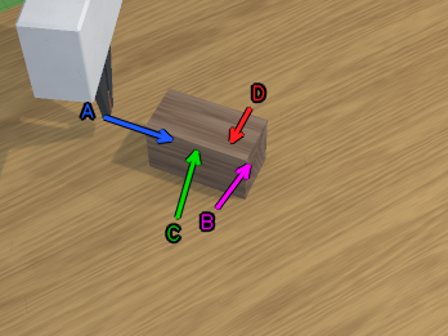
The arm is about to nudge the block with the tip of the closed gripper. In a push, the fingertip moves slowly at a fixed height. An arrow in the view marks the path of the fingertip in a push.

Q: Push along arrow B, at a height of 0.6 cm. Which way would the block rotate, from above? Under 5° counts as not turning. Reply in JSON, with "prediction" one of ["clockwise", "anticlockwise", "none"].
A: {"prediction": "anticlockwise"}
